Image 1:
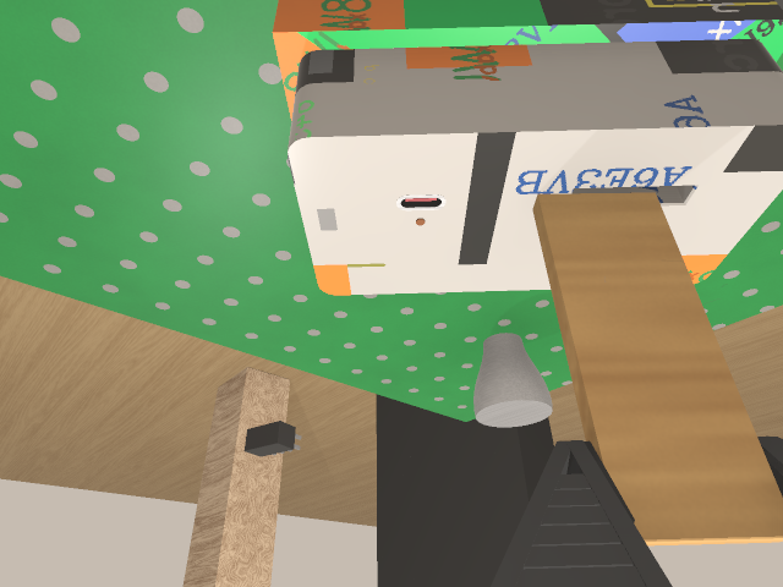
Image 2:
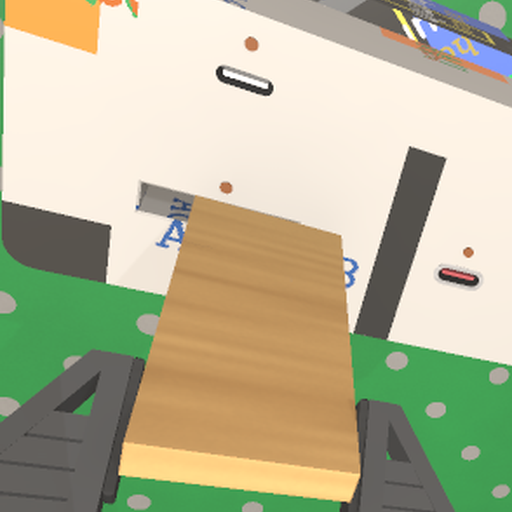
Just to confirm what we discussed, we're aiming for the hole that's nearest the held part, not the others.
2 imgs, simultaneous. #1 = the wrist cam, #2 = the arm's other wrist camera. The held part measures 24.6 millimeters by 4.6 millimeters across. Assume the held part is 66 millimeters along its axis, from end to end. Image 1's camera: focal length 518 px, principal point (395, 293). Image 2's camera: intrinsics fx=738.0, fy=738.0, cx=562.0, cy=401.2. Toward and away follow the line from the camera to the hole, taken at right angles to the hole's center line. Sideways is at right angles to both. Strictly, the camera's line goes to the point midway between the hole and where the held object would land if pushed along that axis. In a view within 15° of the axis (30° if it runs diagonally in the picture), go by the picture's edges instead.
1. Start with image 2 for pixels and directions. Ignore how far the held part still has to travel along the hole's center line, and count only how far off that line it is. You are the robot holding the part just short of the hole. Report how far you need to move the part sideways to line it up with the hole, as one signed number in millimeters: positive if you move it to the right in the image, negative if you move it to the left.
-8 mm
